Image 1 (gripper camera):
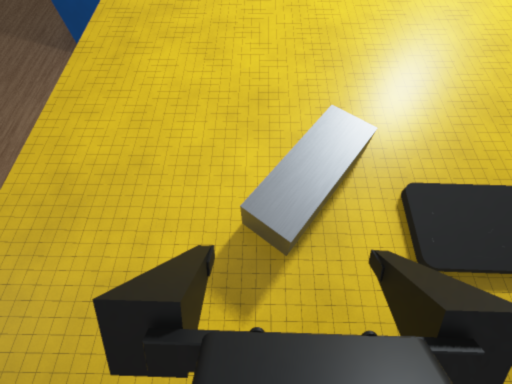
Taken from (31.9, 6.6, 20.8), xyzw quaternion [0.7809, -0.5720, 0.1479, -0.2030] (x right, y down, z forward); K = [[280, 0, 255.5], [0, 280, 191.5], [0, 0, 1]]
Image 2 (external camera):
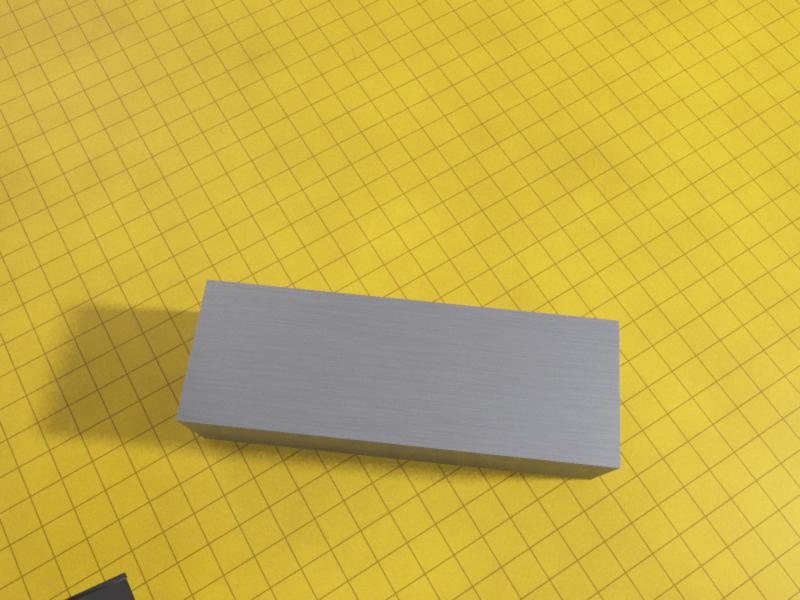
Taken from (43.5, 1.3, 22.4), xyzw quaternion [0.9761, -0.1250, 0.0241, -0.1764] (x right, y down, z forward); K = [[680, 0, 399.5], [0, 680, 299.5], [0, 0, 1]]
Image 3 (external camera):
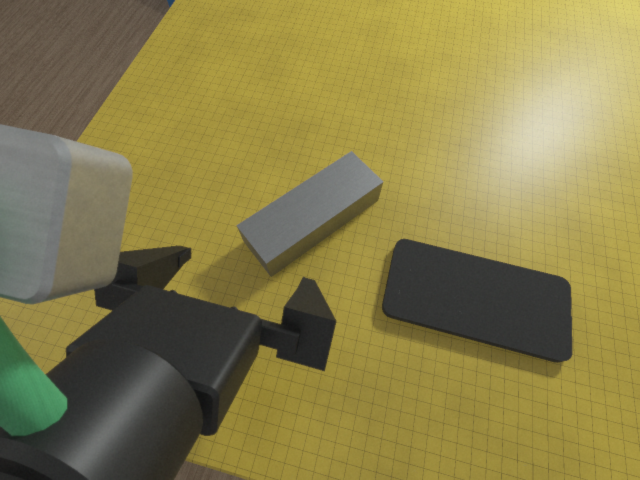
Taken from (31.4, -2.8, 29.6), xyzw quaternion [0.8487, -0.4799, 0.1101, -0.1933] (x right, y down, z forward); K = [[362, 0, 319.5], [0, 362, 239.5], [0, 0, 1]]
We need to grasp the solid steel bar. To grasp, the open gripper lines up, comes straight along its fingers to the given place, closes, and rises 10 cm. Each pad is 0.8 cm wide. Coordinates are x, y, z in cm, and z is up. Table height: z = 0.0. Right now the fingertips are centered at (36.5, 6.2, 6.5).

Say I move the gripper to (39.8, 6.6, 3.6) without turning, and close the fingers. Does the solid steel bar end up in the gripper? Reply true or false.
false
